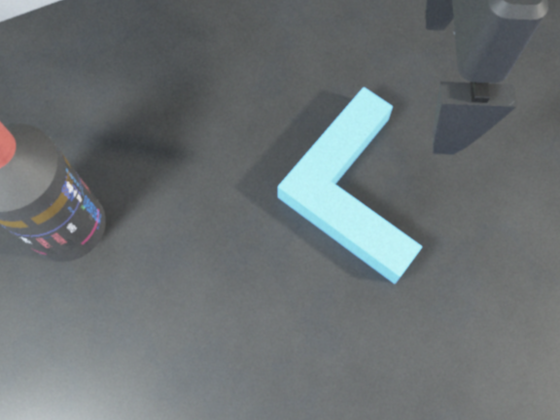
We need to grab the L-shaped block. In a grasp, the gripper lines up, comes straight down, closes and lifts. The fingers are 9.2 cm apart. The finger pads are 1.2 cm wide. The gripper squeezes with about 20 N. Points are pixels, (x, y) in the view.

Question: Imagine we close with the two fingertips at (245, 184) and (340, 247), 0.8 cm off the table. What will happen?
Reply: A finger hits the L-shaped block on the way in.
